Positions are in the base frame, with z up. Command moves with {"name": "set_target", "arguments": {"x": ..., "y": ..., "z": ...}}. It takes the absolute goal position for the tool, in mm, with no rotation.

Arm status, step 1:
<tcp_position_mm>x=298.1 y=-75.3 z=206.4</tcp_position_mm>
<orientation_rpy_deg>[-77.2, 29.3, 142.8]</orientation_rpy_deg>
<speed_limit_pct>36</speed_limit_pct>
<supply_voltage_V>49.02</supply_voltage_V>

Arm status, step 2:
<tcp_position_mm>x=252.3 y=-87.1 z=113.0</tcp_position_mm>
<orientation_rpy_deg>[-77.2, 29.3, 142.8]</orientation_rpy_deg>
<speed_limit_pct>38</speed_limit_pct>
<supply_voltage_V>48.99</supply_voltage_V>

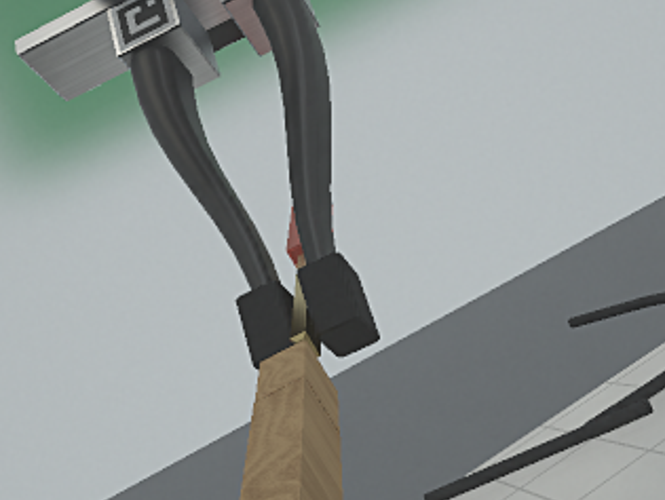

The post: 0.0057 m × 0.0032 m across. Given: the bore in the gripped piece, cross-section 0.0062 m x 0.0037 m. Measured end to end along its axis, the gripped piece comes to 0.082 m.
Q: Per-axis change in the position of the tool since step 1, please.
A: x=-45.8 y=-11.8 z=-93.4
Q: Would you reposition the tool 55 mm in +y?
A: {"name": "set_target", "arguments": {"x": 252.3, "y": -32.1, "z": 113.0}}
